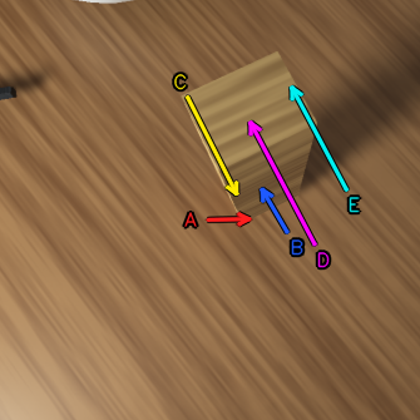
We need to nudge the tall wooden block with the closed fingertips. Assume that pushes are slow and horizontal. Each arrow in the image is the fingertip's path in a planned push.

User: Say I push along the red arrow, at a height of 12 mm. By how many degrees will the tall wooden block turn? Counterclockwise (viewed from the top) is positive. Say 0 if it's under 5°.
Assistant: 20
